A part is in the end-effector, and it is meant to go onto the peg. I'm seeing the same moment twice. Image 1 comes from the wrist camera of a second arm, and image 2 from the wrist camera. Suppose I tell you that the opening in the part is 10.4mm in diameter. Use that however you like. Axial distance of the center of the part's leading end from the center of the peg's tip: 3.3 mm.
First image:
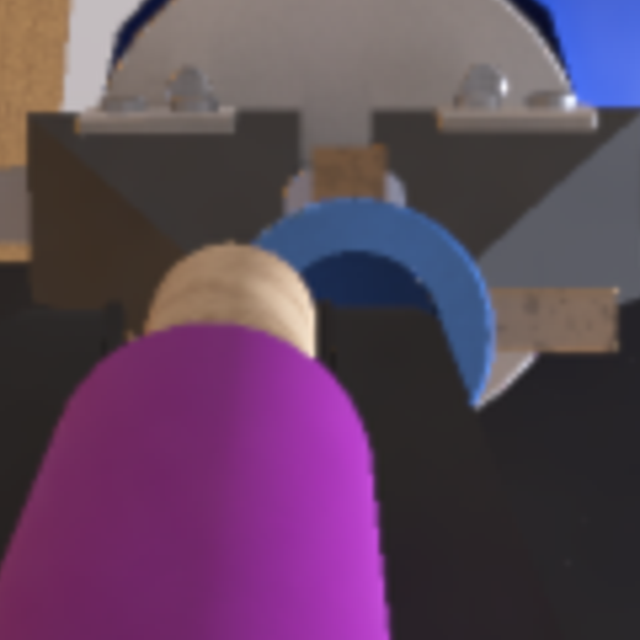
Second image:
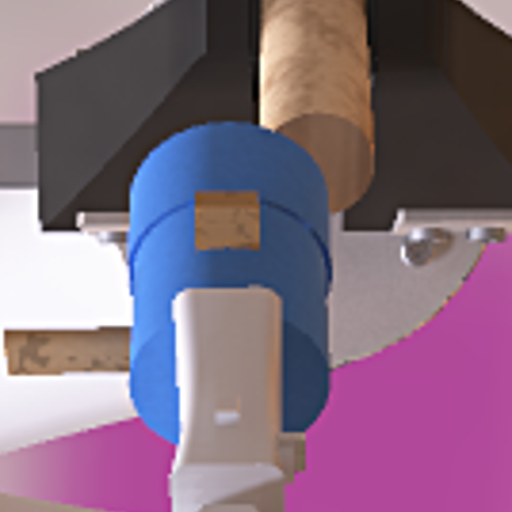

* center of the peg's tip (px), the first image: (232, 325)
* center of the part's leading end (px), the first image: (356, 338)
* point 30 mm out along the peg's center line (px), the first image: (243, 245)
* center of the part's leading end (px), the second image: (229, 204)
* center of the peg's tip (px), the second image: (316, 165)
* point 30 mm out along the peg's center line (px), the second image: (322, 386)
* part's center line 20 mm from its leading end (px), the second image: (229, 374)
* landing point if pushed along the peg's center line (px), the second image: (230, 182)
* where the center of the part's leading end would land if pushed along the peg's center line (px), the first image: (357, 349)
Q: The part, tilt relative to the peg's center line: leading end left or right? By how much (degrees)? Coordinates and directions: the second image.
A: 0.8° left
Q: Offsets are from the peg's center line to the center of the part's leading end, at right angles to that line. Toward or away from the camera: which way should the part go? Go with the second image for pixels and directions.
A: Toward the camera
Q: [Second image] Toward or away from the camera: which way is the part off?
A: Away from the camera
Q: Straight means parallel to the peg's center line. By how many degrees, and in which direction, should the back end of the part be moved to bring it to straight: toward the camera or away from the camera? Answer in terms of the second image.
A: 7.3°, toward the camera
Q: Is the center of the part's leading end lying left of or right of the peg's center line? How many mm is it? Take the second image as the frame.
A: 7.3 mm left
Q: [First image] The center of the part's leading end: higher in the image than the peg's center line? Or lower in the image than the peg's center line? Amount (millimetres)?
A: 1.3 mm lower
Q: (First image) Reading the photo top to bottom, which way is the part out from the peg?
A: Toward the bottom
